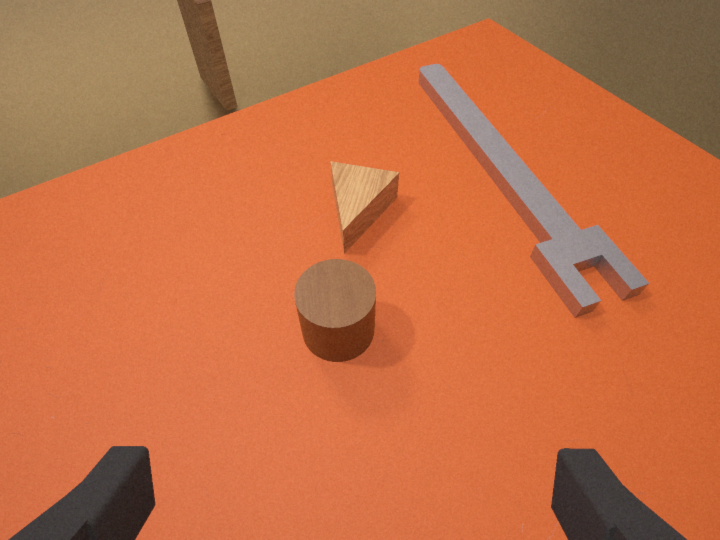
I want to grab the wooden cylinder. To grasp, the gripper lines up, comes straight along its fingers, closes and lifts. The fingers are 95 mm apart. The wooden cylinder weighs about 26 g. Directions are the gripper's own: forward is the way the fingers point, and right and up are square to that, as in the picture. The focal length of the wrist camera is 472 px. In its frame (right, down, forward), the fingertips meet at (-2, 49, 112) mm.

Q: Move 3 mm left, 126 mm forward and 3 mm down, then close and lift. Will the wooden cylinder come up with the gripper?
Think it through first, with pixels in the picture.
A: Open fingertips: (257, 312) and (448, 312)
Their height above the table: 22 mm
Way in: clear.
The fingers overlap it by 22 mm from their tips.
Width at the pads: 39 mm
Once gripped, the pads press on it head-on.
Weight: about 26 g
Center of mass: (336, 311)
The pads can hold that.
Answer: Yes

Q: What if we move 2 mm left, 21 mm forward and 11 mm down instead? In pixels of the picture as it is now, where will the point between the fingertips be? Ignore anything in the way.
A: (348, 463)

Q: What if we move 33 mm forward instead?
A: (355, 403)

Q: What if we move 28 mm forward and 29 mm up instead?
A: (354, 321)
